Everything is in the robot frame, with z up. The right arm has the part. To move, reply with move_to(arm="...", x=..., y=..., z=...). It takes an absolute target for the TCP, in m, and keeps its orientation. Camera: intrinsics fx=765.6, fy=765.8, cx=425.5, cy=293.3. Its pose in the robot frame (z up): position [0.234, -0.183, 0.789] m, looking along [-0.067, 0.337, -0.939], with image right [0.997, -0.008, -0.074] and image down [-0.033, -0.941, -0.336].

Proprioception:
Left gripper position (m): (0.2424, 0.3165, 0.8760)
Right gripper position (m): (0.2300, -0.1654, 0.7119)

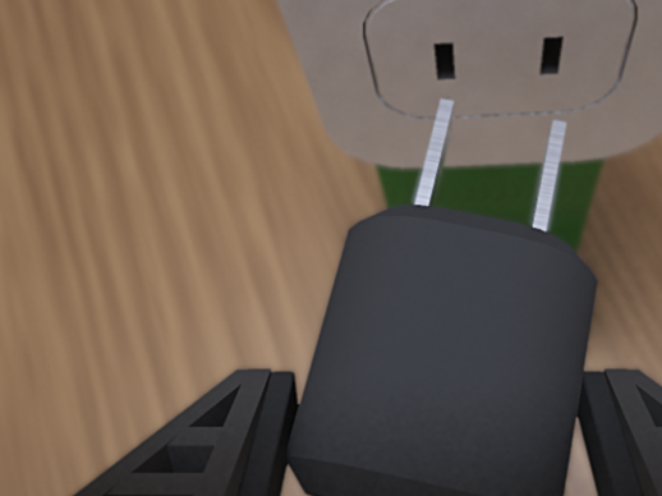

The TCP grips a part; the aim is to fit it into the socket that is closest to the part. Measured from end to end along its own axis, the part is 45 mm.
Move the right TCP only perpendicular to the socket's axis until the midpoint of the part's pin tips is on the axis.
move_to(arm="right", x=0.2300, y=-0.1654, z=0.7112)
